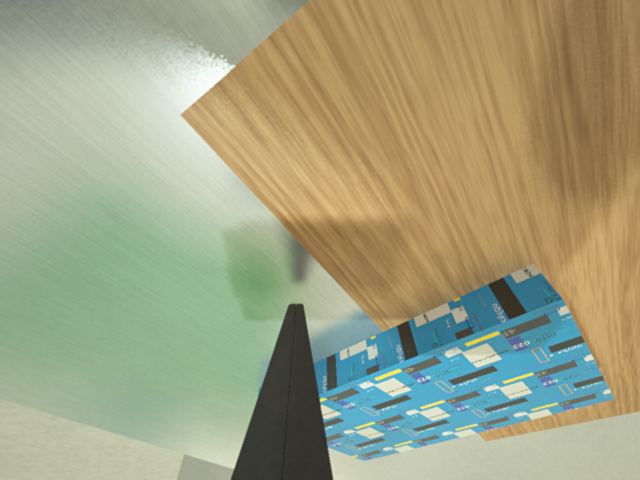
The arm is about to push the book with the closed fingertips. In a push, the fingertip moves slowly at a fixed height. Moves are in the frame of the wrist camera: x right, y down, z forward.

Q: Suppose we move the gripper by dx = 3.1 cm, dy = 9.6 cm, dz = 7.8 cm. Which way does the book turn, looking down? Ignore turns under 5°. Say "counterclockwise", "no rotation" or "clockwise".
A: counterclockwise
